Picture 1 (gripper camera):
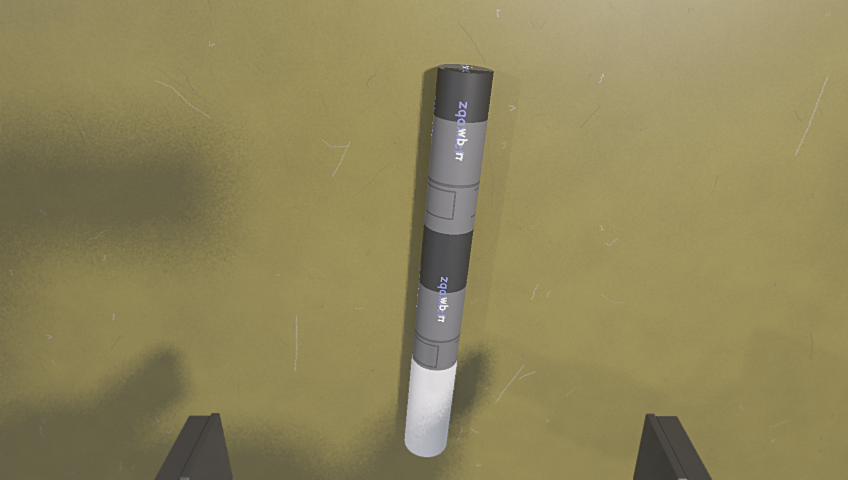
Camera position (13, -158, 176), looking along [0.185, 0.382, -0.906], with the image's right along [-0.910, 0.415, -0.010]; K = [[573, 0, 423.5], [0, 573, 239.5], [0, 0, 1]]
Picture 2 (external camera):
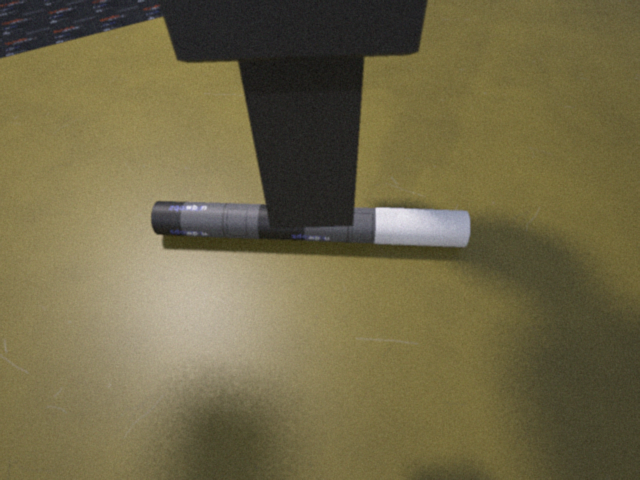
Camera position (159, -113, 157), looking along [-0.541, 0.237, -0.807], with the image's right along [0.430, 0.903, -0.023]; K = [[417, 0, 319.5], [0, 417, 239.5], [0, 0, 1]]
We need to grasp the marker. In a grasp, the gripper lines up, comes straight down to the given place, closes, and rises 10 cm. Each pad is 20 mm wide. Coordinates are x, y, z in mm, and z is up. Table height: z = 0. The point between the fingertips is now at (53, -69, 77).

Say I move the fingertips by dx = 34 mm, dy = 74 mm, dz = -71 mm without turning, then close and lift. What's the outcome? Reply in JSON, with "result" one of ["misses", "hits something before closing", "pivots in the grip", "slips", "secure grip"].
{"result": "misses"}

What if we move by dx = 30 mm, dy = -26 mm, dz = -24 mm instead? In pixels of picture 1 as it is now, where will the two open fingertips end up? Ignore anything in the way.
(102, 342) and (464, 341)

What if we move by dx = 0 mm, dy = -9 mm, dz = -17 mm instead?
(229, 367) and (605, 367)
